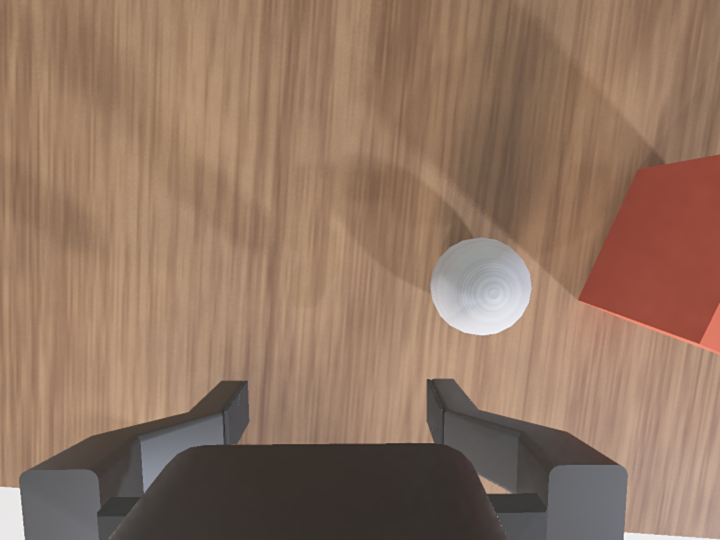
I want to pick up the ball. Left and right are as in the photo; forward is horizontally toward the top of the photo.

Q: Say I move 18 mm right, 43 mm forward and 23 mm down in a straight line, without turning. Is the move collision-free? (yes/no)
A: no
